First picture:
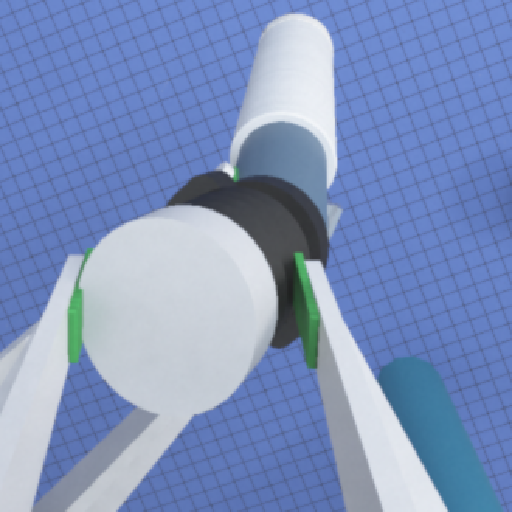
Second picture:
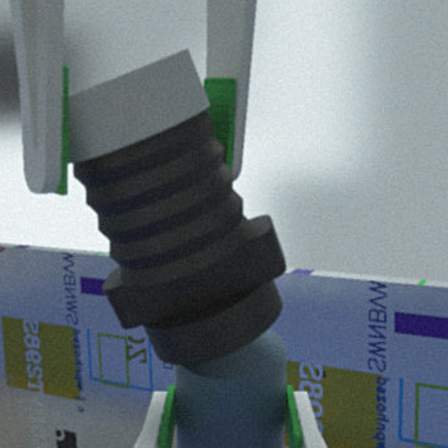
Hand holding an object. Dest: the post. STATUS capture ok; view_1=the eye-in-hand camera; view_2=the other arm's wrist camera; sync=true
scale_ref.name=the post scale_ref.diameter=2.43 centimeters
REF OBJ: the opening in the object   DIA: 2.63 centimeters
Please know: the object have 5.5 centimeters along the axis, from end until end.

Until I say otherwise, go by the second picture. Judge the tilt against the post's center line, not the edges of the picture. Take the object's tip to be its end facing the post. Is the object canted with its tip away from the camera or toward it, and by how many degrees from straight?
Tip toward the camera, 4°

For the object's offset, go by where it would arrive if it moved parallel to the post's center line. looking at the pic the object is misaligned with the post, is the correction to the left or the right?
to the right

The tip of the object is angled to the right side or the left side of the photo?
It is angled to the right side.

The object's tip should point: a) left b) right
a

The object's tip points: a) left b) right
b
